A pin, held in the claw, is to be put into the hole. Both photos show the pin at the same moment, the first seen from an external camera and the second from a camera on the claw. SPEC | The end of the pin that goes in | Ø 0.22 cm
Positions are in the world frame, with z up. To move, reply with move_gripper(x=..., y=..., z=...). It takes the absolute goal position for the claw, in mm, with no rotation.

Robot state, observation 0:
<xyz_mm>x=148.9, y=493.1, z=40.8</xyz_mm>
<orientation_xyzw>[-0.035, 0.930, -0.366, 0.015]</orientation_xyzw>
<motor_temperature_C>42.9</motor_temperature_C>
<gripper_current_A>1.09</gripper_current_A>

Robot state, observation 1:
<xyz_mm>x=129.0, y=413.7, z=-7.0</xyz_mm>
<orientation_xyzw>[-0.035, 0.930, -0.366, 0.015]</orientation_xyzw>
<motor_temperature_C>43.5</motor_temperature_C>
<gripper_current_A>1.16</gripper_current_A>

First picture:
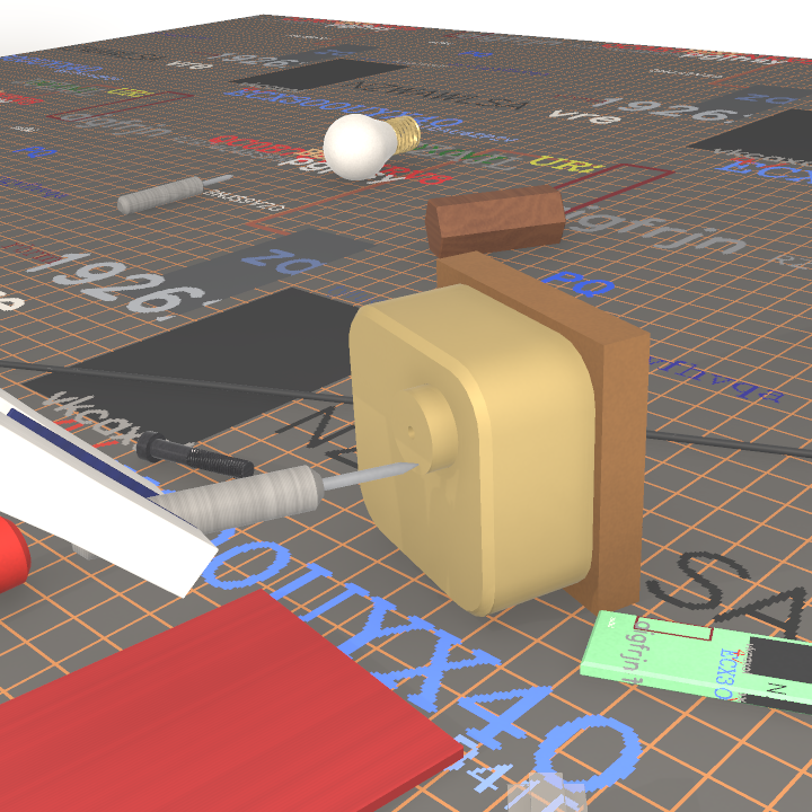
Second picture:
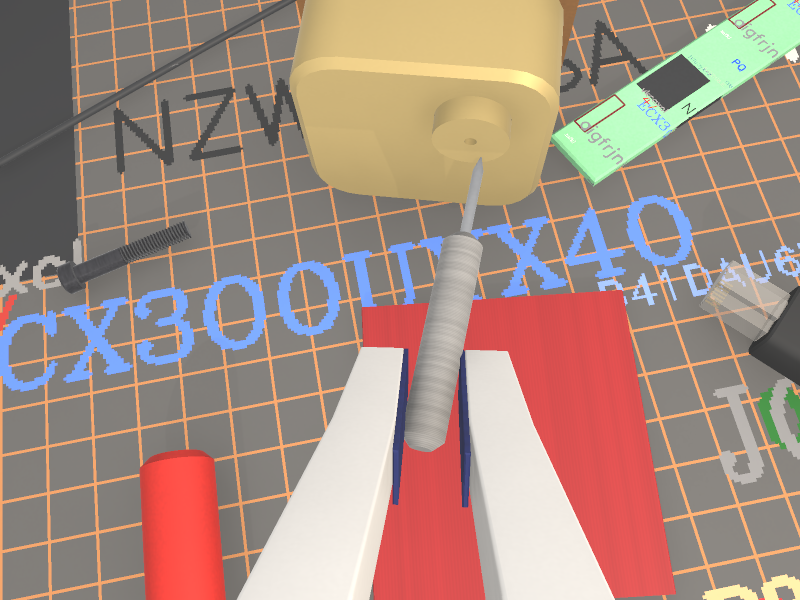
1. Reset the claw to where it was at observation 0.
move_gripper(x=148.9, y=493.1, z=40.8)
